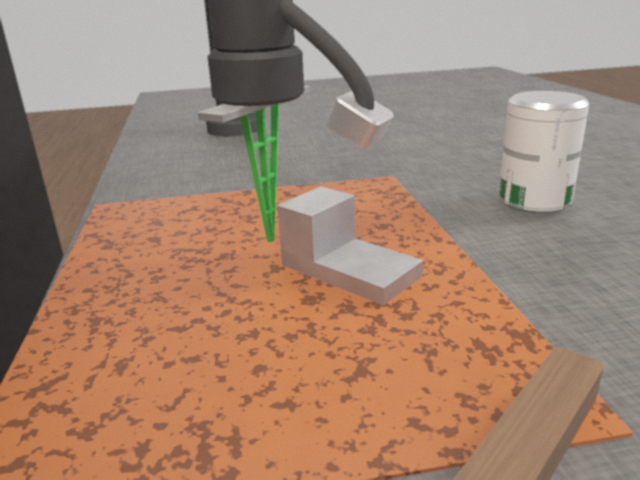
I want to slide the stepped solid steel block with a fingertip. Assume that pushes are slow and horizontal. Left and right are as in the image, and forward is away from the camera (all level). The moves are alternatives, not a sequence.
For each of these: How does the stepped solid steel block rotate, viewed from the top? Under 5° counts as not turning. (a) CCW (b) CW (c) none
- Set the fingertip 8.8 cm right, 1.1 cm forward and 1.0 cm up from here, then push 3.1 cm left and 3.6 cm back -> a
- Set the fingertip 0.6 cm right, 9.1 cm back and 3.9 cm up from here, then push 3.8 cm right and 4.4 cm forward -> c
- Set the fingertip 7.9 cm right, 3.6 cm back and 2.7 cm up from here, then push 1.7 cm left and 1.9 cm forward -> a
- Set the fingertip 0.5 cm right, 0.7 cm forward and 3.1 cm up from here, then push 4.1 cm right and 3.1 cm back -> c
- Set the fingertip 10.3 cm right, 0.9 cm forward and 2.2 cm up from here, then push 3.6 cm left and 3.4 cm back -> c
